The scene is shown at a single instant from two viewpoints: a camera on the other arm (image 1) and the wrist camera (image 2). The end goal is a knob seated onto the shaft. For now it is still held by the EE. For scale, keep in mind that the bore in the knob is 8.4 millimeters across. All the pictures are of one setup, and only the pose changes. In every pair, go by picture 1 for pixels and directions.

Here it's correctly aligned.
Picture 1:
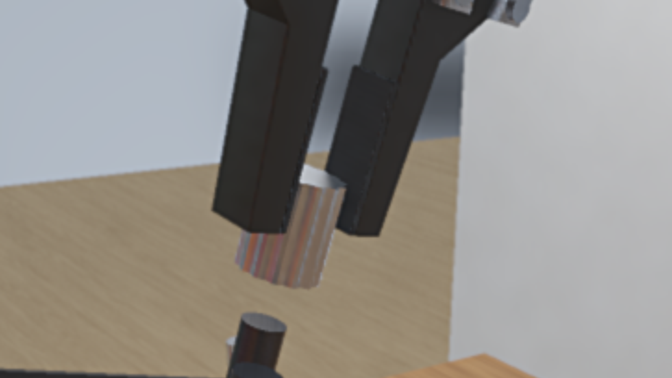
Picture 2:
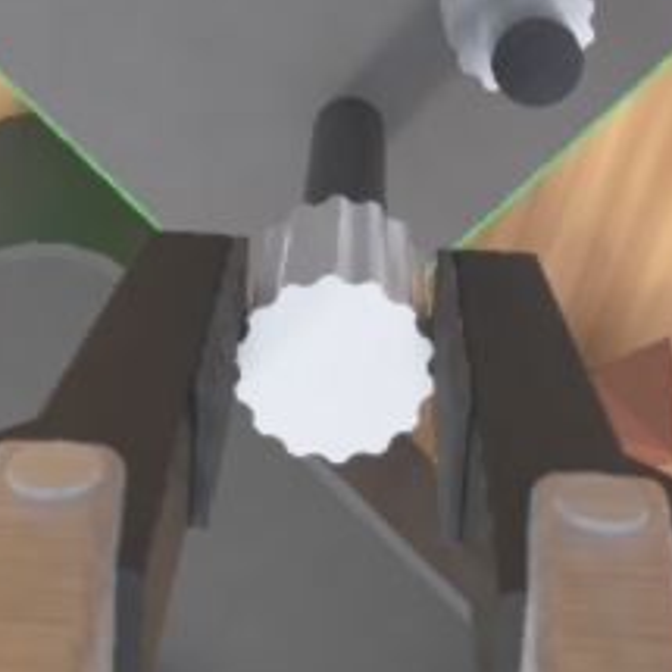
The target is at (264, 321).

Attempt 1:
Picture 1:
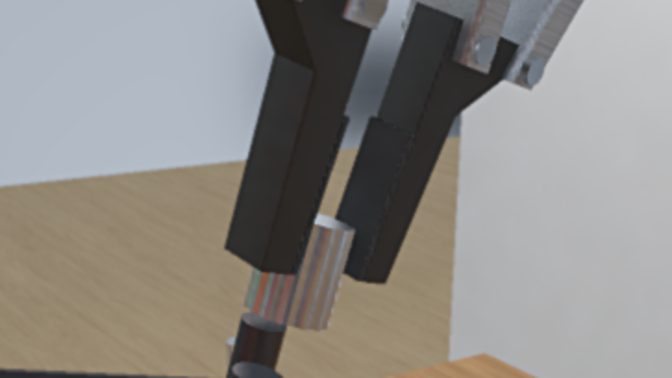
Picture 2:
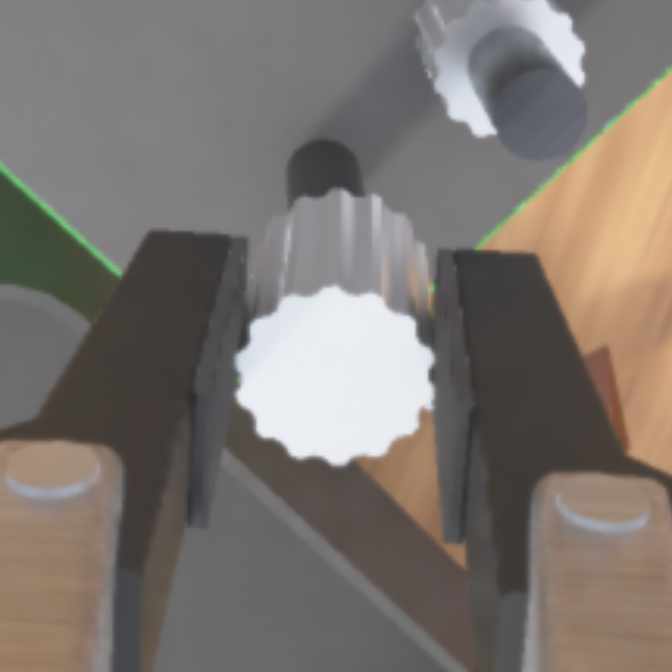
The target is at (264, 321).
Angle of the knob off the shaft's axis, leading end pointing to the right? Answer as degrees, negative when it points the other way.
0
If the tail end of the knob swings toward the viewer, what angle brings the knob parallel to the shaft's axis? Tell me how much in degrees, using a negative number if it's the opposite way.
+6
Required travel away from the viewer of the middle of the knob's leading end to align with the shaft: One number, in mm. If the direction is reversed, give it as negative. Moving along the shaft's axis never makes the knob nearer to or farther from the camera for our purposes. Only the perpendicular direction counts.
+2.7
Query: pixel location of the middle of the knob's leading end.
(285, 315)
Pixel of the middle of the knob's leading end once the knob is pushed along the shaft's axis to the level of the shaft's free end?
(281, 332)

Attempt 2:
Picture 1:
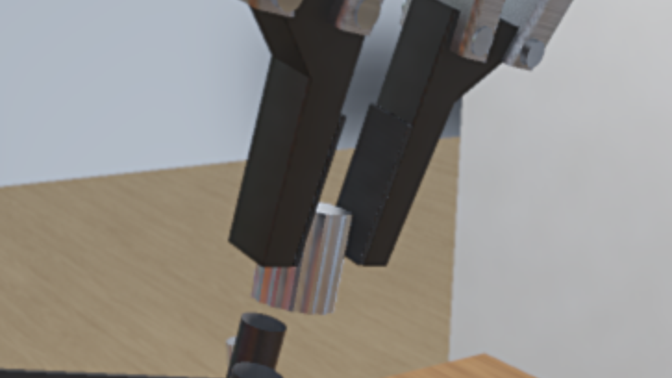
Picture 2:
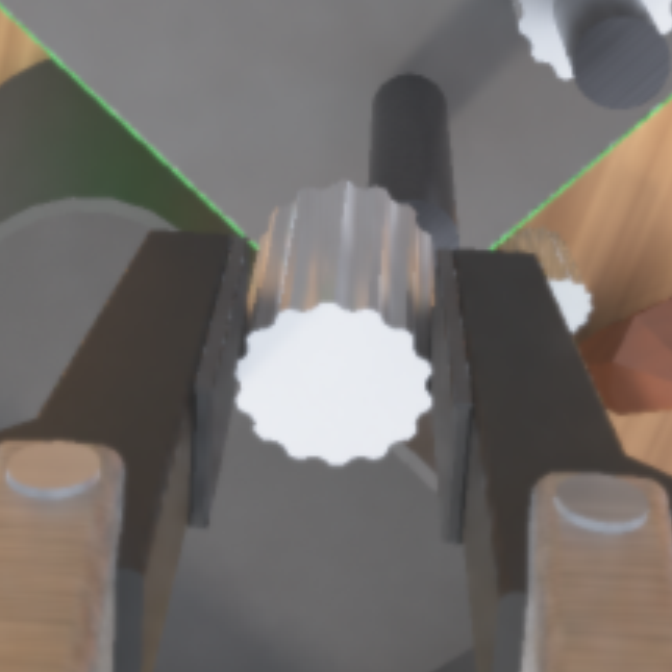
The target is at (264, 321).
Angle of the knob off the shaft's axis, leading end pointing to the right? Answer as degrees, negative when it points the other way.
+5
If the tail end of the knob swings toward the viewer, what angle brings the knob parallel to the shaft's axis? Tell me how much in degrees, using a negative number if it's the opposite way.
+6
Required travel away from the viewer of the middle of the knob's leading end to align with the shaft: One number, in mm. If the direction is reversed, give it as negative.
-4.0
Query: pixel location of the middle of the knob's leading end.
(292, 302)
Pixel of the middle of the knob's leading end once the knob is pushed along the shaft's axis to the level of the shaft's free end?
(287, 320)

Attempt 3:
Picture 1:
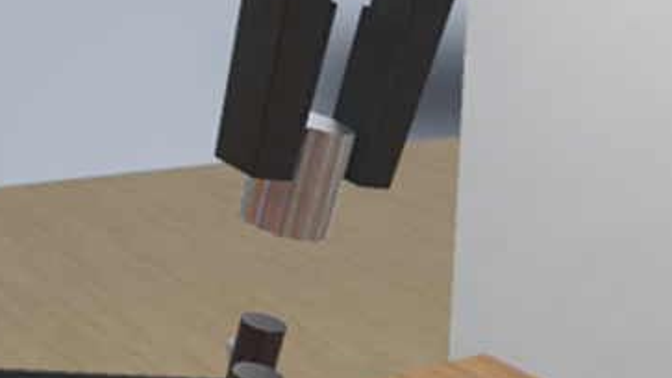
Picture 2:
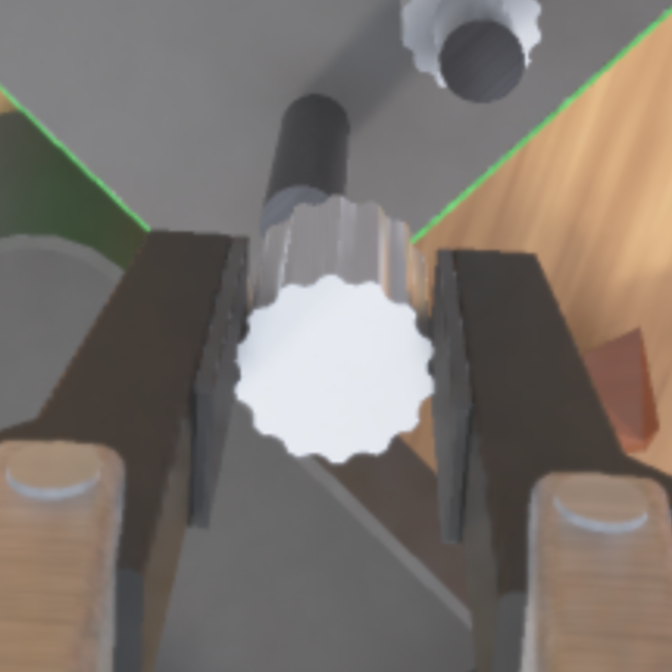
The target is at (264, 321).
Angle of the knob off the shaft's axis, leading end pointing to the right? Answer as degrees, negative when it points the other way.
0
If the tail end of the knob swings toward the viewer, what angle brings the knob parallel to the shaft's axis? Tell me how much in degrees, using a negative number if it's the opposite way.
0
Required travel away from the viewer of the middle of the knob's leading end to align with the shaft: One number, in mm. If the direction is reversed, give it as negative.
+4.6
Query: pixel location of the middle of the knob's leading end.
(282, 225)
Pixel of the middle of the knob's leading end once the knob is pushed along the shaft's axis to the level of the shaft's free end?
(255, 329)

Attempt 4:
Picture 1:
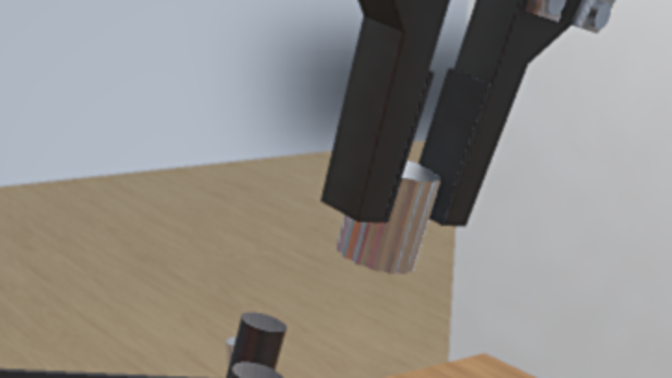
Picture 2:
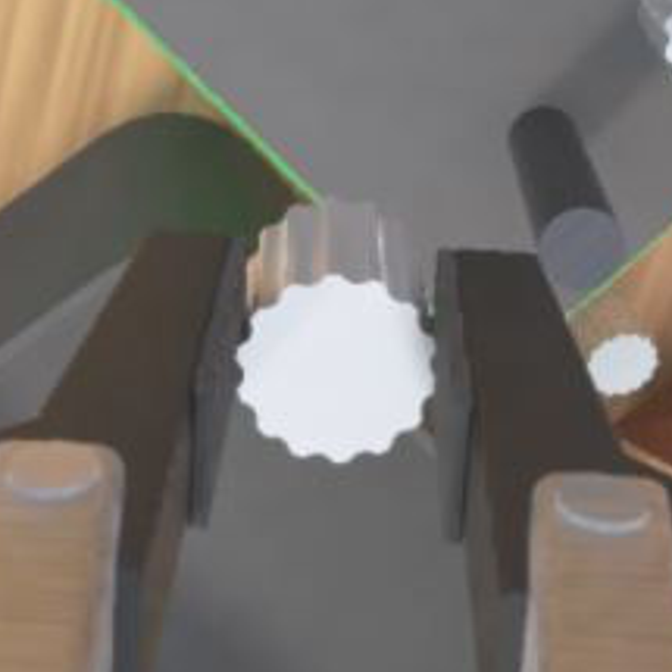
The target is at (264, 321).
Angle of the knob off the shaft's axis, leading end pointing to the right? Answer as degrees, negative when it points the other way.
+1
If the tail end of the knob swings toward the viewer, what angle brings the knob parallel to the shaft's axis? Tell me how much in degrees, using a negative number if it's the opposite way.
-2
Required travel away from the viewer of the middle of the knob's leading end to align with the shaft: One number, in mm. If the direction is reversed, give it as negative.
-16.4
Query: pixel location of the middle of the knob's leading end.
(374, 258)
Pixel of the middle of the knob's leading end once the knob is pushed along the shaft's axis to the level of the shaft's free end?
(356, 319)
